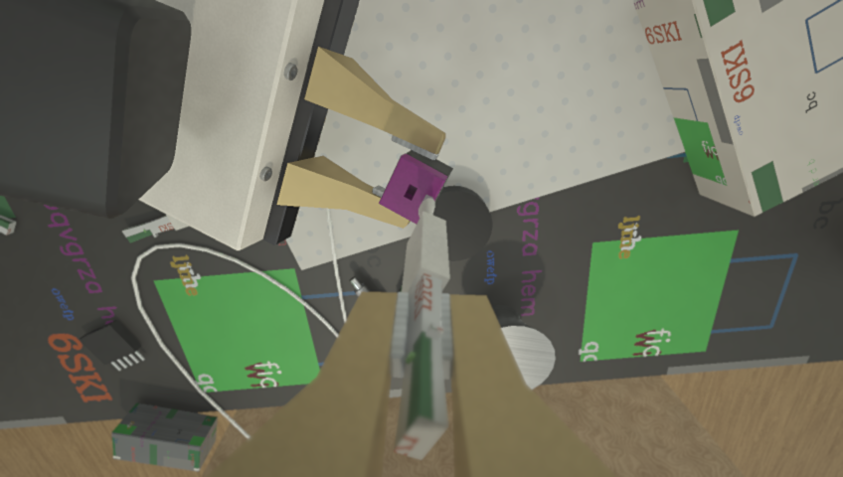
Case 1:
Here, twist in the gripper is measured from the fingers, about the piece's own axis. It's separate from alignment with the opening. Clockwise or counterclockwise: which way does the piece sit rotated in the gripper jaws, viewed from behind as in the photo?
Clockwise
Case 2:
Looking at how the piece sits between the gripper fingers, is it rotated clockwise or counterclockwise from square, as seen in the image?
Clockwise
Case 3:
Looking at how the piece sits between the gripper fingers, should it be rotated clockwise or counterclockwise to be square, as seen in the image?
Counterclockwise
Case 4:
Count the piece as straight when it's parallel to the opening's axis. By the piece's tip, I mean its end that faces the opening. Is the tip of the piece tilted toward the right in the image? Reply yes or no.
no
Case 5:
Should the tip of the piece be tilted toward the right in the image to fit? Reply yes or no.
yes
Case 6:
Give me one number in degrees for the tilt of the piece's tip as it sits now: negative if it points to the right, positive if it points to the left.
+10°
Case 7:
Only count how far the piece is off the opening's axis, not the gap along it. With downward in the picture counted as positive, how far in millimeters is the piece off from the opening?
+2.4 mm
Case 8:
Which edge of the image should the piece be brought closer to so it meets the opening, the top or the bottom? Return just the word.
top
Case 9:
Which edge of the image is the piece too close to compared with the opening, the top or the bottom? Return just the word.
bottom
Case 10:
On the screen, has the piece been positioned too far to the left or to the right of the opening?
It has been positioned too far to the right.
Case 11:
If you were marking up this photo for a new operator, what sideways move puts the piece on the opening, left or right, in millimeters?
Left, 5.2 mm
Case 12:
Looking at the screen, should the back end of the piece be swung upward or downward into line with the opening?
upward
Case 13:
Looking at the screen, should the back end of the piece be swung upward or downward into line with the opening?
upward
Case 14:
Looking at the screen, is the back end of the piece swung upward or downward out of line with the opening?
downward
